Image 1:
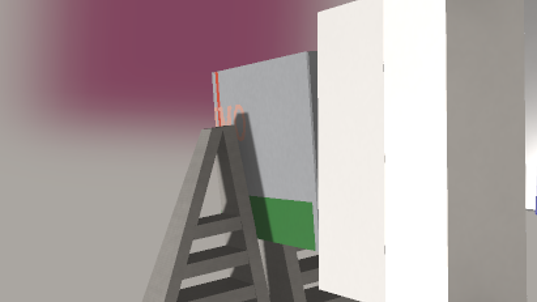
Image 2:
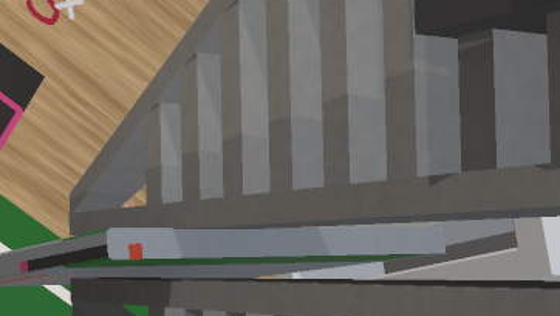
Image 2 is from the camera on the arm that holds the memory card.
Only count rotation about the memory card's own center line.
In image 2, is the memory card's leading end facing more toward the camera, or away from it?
Away

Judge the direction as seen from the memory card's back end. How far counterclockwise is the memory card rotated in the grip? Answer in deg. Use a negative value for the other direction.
5

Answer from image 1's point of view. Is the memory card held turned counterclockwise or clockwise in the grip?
Clockwise

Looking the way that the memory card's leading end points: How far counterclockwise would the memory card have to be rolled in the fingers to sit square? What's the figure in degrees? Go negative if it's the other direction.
-5
